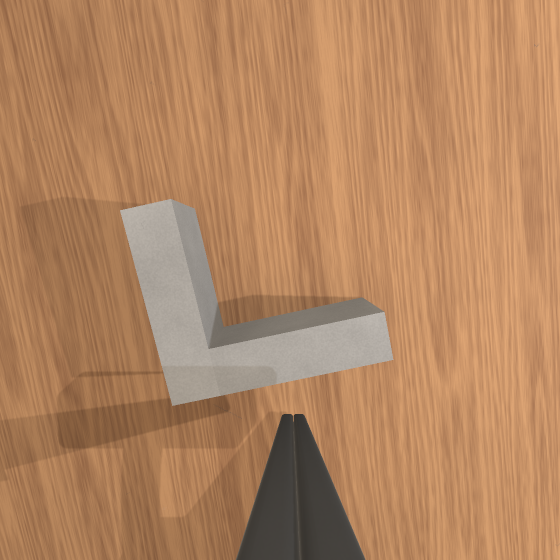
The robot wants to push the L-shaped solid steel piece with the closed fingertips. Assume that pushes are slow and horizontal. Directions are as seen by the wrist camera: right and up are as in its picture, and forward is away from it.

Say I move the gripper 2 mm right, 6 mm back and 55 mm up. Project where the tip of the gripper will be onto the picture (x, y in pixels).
[298, 291]

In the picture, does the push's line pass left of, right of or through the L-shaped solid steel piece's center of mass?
Right of it

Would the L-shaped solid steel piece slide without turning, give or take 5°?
No

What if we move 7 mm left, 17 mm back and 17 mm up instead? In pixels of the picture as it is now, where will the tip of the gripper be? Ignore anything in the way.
[277, 394]

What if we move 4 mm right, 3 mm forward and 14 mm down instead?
[301, 451]

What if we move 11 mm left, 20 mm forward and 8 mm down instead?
[268, 419]

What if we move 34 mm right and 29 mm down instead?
[373, 490]
